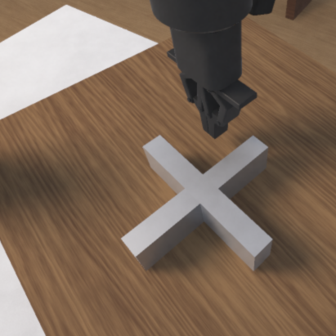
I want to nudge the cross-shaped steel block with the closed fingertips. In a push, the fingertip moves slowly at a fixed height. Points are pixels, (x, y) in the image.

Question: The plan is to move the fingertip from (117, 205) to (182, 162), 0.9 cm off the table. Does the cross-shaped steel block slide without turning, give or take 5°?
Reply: No
